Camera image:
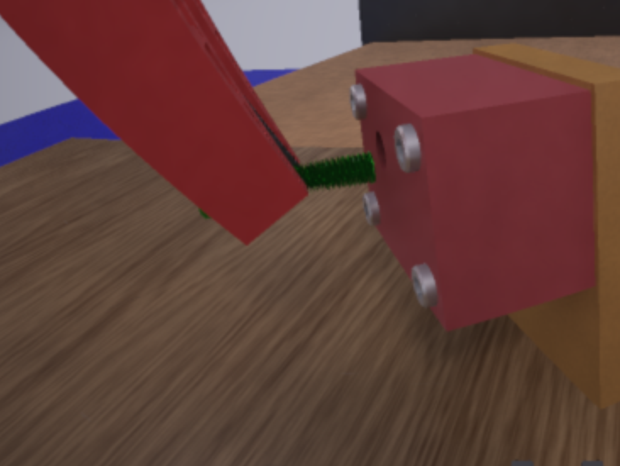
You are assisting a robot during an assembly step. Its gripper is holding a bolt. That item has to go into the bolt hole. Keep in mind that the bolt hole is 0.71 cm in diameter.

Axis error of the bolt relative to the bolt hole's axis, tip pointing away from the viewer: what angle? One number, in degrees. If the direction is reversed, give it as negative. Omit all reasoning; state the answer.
-2
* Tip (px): (372, 167)
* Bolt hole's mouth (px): (380, 150)
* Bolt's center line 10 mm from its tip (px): (317, 175)
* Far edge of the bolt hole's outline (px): (377, 151)
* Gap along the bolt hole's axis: 1.9 mm
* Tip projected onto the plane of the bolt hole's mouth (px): (382, 165)
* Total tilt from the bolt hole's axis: 2°
